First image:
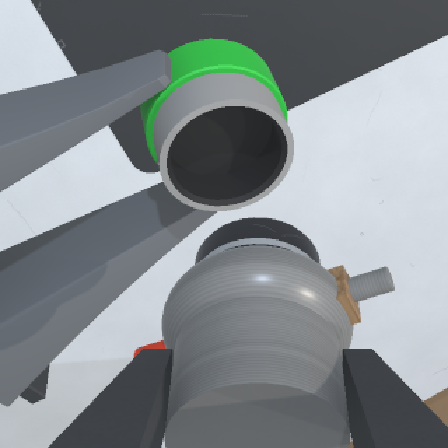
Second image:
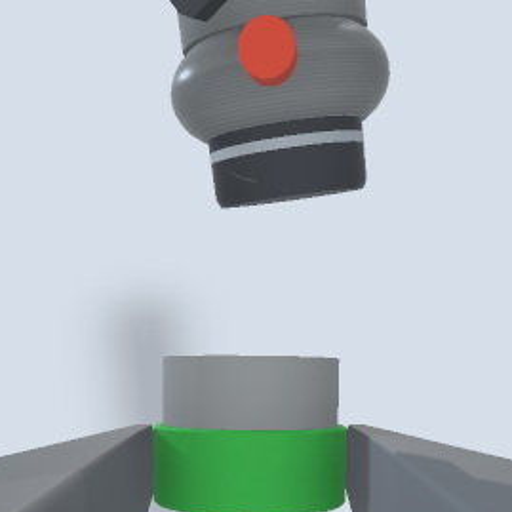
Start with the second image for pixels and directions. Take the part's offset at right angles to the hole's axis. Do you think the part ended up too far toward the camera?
Yes
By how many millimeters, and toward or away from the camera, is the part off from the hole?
2.8 mm toward the camera.
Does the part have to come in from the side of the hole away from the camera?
No
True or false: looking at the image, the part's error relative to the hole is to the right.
True
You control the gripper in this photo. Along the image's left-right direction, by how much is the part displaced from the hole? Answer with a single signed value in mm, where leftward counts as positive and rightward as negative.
-6.3 mm
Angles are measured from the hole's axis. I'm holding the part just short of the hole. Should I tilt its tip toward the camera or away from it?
Toward the camera.
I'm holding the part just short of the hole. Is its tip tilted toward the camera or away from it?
Away from the camera.
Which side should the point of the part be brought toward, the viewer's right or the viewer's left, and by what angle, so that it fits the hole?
The viewer's left, 8°
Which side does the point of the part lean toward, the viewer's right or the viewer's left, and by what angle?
The viewer's right, 8°
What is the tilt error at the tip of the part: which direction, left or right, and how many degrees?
Right, 8°
